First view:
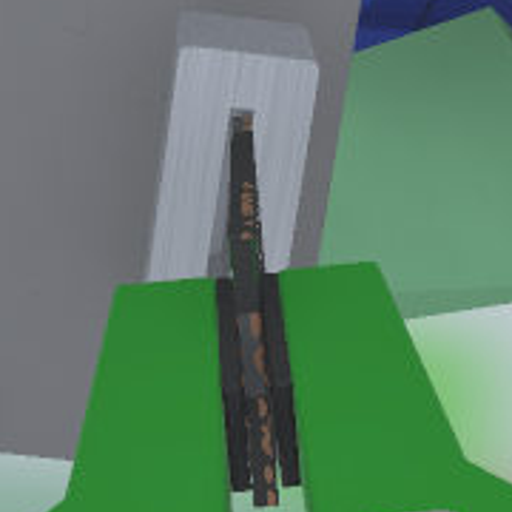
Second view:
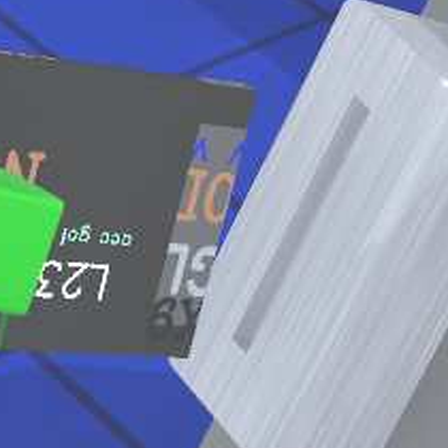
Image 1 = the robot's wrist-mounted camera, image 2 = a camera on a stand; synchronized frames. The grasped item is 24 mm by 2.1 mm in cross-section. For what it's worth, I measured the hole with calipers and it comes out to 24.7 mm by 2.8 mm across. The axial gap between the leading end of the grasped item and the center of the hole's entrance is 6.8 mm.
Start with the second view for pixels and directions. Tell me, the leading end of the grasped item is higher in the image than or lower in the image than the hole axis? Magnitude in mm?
Lower, 1.1 mm
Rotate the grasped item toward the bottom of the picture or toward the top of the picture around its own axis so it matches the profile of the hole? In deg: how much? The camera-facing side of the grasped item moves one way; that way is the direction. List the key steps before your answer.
Across its leading end, its midline runs from (182, 354) to (251, 87)
Matched to the hole, that would run from (165, 340) to (270, 99)
So it's rolled about 13° toward the top of the picture
Answer: Down, 13 degrees
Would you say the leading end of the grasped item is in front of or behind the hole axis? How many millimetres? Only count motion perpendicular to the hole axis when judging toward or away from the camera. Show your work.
The second view: leading end at (216, 221), hole at (299, 225)
The first view: leading end at (251, 221), hole at (227, 209)
Let g be the gap along the axis, d the offset away from the second view's camera, and s the offset downward in the second view
s ≈ 1.1 mm
In the second view it looks 7.0 mm out along the axis: 0.77 g + 0.63 d = 7.0
In the first view it looks 2.5 mm across the axis (right is positive): 0.98 d - 0.19 s = 2.5
Solving: g = 6.8 mm, d = 2.8 mm
Answer: Behind, 2.8 mm
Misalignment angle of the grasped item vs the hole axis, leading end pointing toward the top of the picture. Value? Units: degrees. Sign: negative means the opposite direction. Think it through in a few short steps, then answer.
Leading end at (216, 221)
10 mm back along its center line: (124, 213)
If it were straight, that would be at (123, 202)
The difference has a component of 10.1 px toward the bottom of the picture
At about 12.06 px/mm, that's 10.1 / 12.06 = 0.8 mm
Its tail end leans asin(0.8 / 10) = 5° that way, so its leading end points toward the top of the picture
Answer: 5
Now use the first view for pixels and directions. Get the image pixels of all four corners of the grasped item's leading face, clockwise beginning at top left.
(231, 116), (251, 115), (270, 324), (251, 326)
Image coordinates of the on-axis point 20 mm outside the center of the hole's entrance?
(235, 300)
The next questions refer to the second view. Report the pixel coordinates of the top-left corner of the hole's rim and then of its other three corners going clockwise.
(354, 95), (370, 110), (246, 353), (231, 336)
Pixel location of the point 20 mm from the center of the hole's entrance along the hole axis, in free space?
(113, 187)
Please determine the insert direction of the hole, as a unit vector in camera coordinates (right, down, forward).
[0.74, 0.16, 0.65]
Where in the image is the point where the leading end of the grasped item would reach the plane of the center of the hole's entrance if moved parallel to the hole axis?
(277, 234)
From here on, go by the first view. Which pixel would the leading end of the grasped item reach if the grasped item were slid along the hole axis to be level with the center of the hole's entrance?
(247, 194)
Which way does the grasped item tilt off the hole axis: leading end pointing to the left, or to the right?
Right
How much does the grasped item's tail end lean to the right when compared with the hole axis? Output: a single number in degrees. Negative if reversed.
-3
